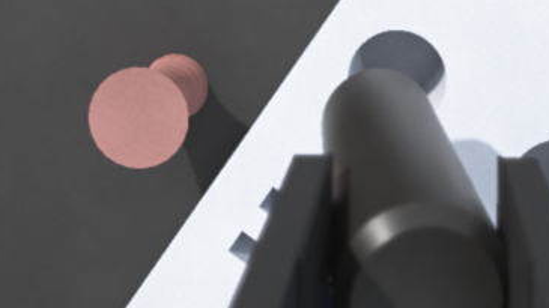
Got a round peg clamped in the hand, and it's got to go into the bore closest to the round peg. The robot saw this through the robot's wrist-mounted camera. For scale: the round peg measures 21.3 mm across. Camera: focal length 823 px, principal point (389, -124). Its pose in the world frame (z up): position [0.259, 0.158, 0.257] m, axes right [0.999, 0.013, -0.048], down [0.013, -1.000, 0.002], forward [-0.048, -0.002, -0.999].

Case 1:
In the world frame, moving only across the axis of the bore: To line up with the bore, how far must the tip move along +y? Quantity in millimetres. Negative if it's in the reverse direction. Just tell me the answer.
2.8
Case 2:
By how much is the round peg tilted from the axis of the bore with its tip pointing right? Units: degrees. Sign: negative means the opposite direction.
-9
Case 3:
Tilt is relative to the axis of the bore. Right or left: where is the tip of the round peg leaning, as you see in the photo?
left
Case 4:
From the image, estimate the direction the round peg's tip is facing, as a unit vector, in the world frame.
[-0.15, 0.02, -0.99]
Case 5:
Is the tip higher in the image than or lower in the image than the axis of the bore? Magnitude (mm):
2.7 mm lower
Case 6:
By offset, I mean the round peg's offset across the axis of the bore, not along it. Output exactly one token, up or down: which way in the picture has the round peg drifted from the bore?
down
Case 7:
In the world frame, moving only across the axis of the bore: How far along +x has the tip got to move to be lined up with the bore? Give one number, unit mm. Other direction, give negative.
3.0
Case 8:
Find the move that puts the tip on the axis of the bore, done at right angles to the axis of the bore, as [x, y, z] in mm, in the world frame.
[3.0, 2.8, 0.0]
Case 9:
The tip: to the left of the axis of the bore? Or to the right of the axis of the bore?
Left
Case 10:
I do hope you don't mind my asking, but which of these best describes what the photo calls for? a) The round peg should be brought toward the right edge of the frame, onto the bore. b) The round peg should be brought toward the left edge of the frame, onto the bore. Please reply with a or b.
a
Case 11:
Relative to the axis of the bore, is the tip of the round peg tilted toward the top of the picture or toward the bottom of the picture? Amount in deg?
1 degree up
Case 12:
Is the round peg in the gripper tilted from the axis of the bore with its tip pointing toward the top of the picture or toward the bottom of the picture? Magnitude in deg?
1 degree up
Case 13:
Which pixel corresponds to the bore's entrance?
(397, 79)
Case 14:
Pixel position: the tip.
(376, 120)
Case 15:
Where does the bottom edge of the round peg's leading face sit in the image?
(376, 165)
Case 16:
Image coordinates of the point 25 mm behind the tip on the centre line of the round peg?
(390, 170)
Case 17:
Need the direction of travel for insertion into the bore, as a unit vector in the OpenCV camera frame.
[0.05, 0.00, 1.00]
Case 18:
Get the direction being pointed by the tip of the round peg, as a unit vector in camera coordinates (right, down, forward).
[-0.10, -0.02, 0.99]
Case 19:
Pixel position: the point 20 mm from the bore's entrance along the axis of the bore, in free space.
(392, 105)
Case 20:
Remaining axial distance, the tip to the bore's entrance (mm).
Can't tell exactly when looking along the axis: roughly 10 to 29 mm. A look from the side would settle it.
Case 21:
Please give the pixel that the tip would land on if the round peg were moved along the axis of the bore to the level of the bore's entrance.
(383, 91)
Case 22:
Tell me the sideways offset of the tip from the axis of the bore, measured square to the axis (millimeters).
4.1
